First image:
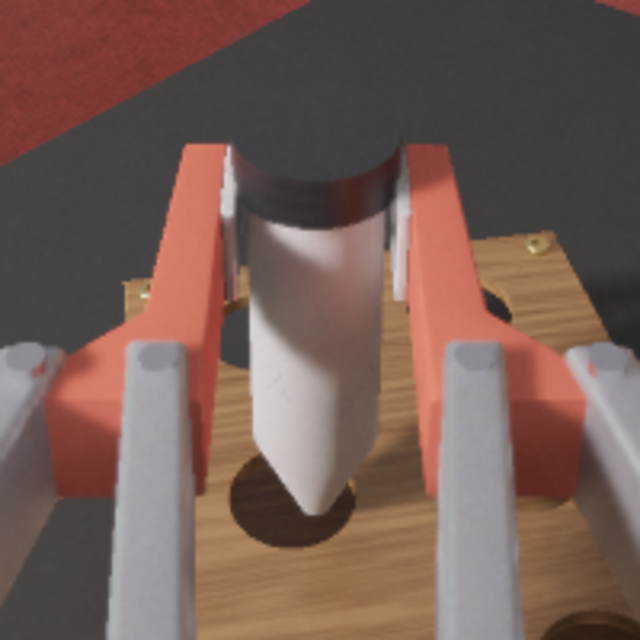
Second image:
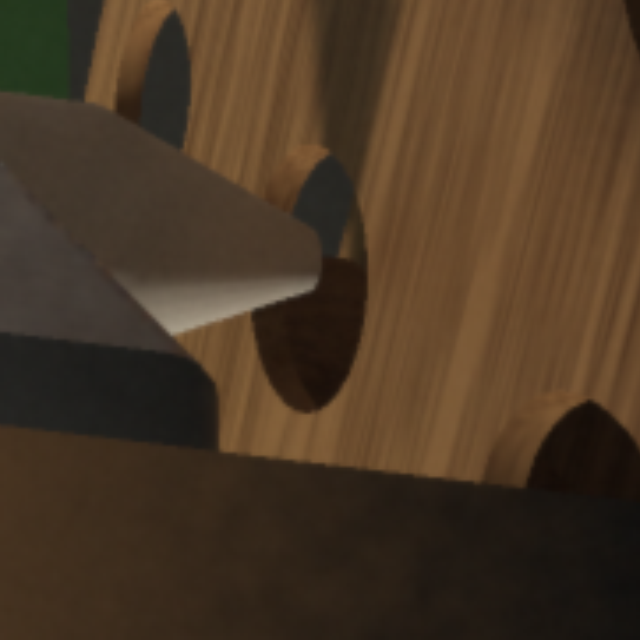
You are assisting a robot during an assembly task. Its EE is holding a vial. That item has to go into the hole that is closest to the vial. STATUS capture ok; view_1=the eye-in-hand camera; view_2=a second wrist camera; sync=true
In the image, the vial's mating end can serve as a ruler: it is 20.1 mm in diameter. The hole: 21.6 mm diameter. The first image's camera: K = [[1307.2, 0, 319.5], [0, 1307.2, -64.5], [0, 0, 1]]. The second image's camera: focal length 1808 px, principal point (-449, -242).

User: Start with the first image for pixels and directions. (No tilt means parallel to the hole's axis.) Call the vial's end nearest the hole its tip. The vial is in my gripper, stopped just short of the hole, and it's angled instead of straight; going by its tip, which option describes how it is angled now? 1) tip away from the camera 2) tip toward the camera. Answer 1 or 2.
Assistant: 1
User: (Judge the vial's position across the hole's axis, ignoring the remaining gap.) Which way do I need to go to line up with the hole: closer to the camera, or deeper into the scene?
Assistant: Deeper into the scene.
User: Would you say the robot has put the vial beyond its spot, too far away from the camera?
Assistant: No
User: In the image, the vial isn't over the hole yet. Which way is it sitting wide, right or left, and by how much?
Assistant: Right, 3.9 mm
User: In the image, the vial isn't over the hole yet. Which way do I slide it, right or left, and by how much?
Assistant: Left, 3.9 mm
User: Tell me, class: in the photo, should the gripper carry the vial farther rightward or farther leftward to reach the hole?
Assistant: It should carry it farther leftward.
